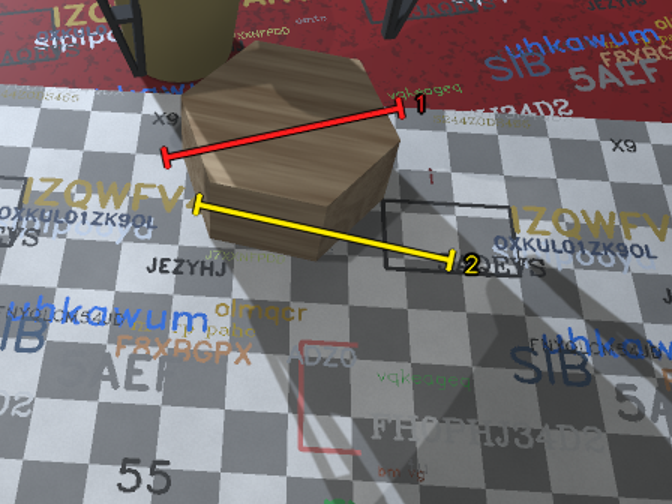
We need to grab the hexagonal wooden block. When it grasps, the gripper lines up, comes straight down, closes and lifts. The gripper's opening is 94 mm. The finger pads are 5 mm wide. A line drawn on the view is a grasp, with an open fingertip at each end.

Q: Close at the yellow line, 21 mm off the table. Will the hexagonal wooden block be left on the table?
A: Yes.
